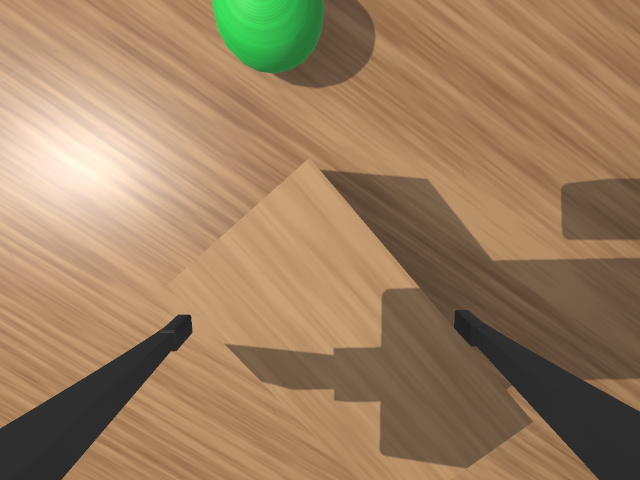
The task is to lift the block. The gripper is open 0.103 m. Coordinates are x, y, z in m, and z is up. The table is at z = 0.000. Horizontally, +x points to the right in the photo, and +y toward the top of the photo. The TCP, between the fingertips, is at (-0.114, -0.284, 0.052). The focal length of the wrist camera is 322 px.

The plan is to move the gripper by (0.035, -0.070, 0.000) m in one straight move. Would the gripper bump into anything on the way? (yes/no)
yes

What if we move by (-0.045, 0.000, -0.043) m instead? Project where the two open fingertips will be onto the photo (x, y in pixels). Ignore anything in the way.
(137, 289) and (333, 285)

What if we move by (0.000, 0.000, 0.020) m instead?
(168, 348) and (478, 343)
